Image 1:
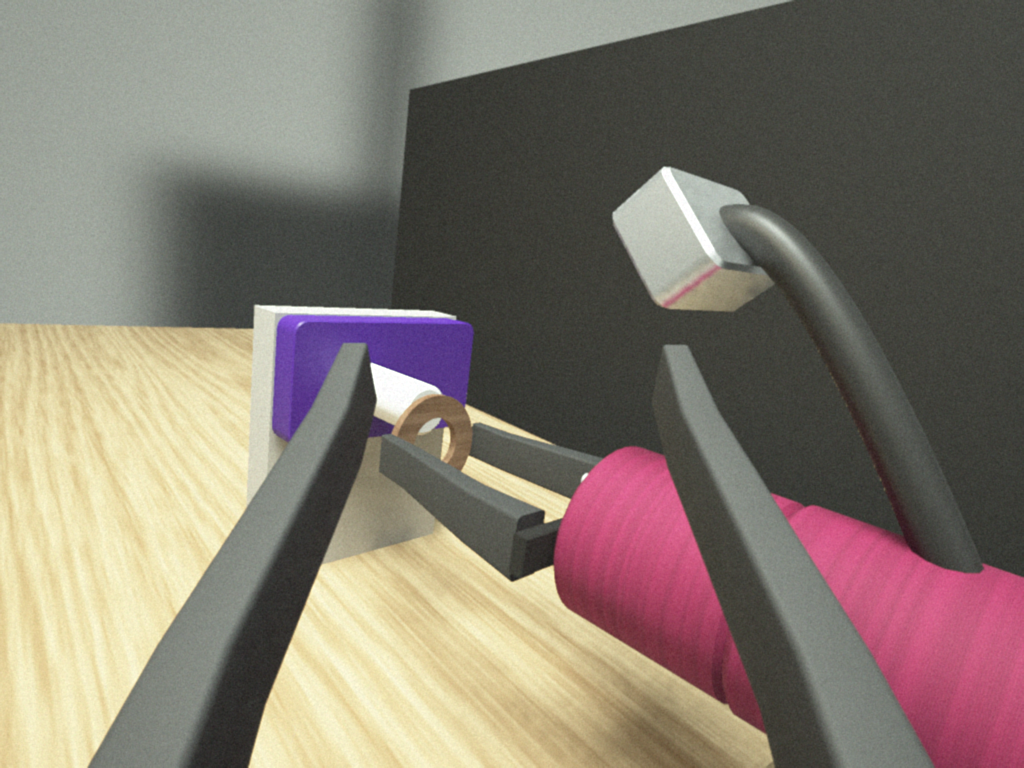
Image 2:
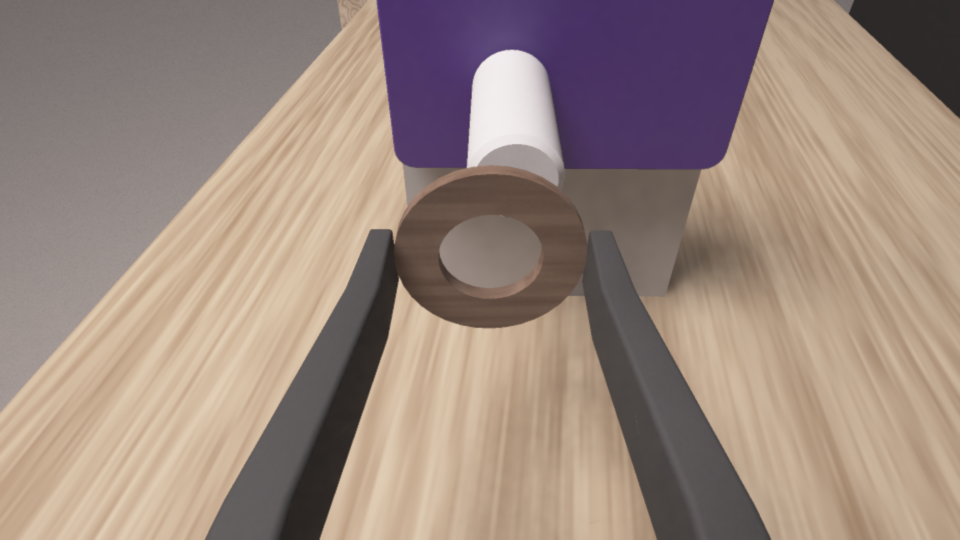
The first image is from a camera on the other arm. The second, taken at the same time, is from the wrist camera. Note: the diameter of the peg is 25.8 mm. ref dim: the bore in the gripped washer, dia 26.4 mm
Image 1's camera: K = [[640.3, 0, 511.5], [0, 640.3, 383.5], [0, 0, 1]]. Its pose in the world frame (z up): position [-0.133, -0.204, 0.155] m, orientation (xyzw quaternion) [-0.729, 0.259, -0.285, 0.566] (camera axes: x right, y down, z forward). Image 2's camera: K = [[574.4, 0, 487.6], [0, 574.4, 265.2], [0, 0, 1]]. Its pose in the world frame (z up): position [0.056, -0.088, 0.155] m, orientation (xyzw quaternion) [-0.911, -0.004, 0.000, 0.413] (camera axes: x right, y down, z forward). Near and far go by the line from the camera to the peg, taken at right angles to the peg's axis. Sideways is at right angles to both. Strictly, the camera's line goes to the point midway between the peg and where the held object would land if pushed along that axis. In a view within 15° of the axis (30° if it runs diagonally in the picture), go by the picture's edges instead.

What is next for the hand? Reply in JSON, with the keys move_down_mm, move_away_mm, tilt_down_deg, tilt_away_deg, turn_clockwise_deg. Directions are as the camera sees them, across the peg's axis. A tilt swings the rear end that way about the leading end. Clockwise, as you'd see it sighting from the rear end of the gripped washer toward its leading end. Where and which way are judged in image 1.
{"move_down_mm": -13.5, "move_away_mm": 1.0, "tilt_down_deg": 4, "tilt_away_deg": 0, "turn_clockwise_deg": 0}
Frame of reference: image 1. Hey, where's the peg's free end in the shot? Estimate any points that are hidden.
[426, 411]
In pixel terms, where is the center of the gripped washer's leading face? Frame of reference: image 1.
[429, 443]
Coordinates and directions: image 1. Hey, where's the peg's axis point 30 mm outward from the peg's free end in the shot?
[465, 427]
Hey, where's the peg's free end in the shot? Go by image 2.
[515, 181]
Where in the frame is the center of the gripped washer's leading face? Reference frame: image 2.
[490, 248]
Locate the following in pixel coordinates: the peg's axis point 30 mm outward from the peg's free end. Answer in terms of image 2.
[519, 256]
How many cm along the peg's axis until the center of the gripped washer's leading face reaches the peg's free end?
1.30 cm
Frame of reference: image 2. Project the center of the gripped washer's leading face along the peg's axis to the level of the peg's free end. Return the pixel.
[490, 218]
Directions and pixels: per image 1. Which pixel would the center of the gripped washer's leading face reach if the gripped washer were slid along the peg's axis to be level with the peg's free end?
[413, 435]
